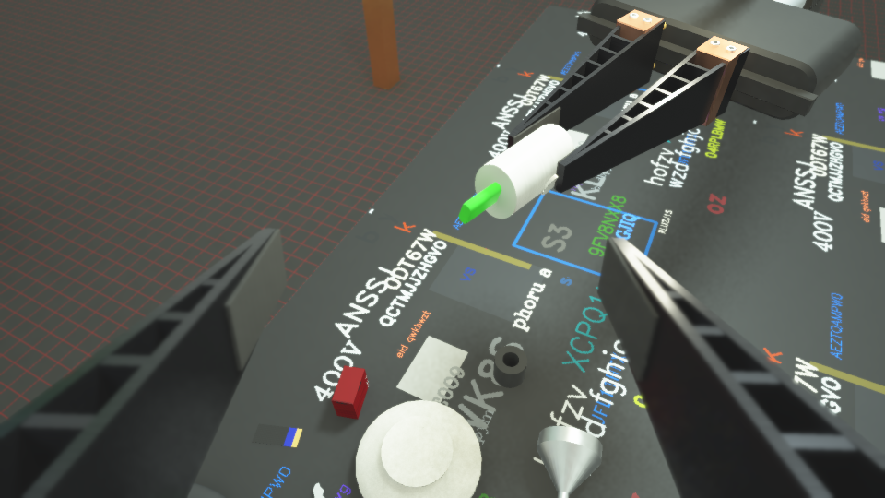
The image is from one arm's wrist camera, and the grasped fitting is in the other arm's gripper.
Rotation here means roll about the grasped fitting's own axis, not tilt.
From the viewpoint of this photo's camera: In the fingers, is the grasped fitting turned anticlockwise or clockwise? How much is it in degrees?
clockwise, 19°
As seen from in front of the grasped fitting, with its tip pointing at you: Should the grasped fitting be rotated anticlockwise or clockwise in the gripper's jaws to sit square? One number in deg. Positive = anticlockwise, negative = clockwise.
19
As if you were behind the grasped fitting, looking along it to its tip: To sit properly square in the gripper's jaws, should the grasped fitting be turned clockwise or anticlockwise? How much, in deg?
clockwise, 19°
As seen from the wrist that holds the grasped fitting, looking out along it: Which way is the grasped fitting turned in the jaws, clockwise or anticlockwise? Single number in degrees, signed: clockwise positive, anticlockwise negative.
-19
